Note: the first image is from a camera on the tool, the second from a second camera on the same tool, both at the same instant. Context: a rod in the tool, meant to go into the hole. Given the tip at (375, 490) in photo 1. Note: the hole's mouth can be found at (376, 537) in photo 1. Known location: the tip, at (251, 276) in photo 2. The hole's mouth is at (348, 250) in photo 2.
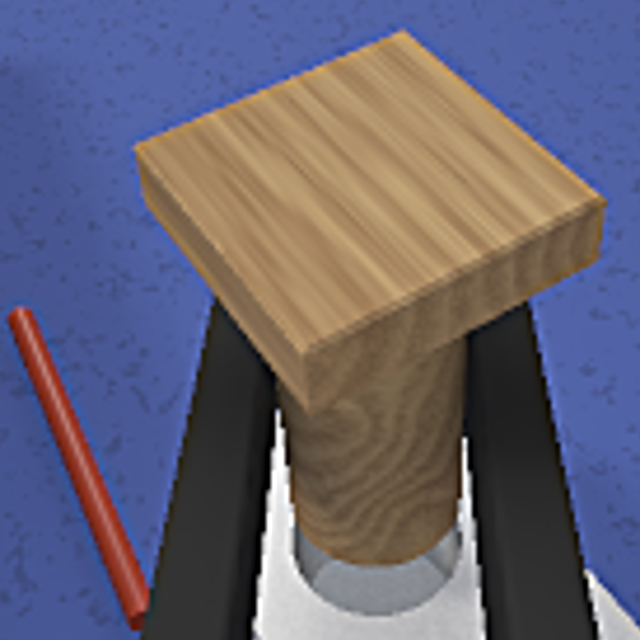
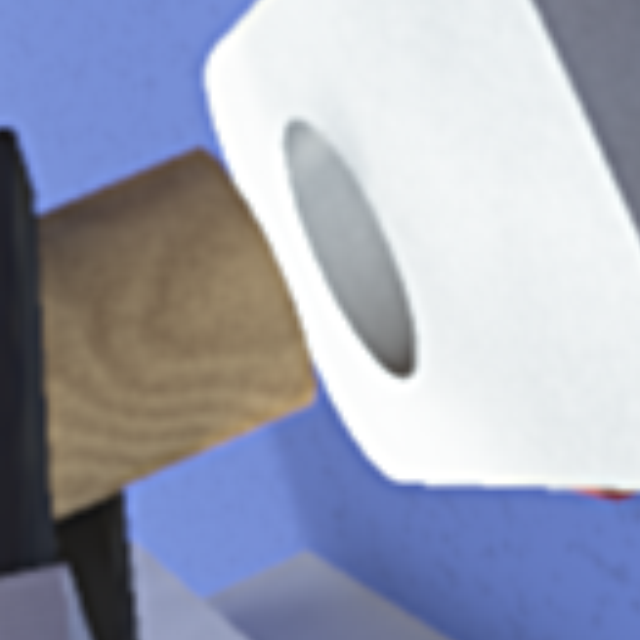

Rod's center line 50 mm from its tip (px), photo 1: (361, 185)
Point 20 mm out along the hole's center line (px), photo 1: (371, 439)
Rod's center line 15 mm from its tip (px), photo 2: (64, 357)
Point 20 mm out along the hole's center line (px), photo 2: (99, 360)
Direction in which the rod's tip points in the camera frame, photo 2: [0.92, -0.38, 0.08]
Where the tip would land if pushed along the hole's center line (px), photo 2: (335, 238)
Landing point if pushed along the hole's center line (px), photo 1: (376, 522)
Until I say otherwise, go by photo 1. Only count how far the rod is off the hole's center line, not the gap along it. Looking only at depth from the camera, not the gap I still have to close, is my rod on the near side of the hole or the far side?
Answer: It's on the far side.
